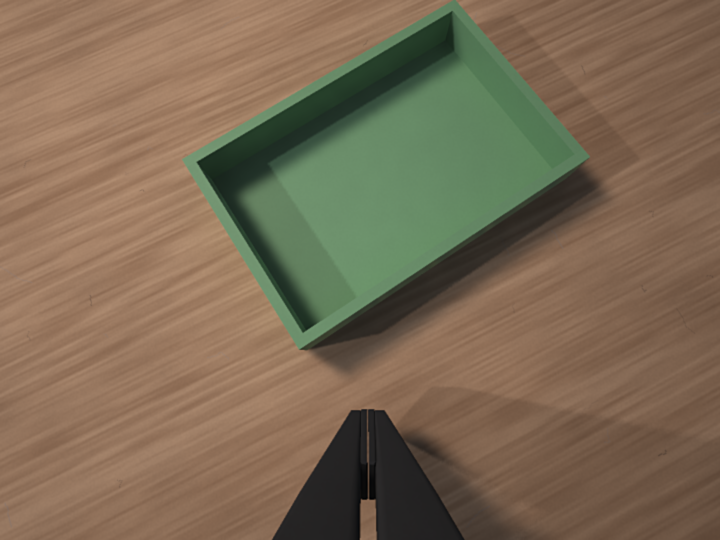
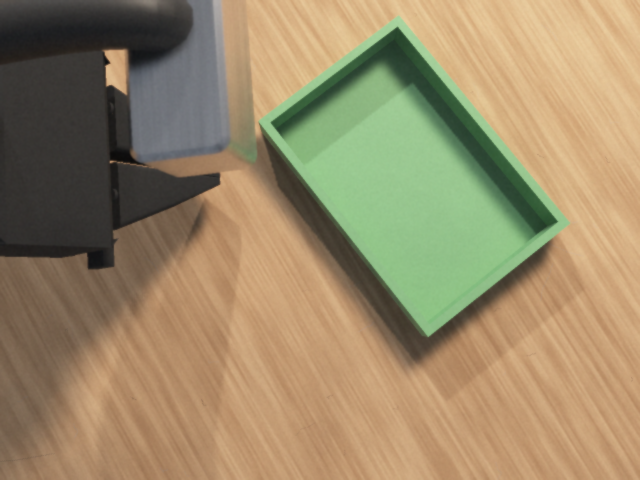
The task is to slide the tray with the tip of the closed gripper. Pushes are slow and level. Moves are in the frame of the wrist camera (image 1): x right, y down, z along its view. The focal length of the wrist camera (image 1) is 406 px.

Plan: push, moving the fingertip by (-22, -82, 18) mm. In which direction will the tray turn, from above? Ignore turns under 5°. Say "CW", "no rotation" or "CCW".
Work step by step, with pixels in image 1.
The push goes from (367, 426) to (308, 192).
In image 1, it goes mostly up.
The center of mass is at (382, 173). Projected to the push's height, it's at (383, 165).
The push's line passes left of the center of mass.
Pushing up, left of the center of mass, turns it clockwise.
Answer: CW

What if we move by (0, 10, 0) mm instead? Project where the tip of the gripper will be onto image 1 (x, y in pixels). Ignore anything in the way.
(367, 455)
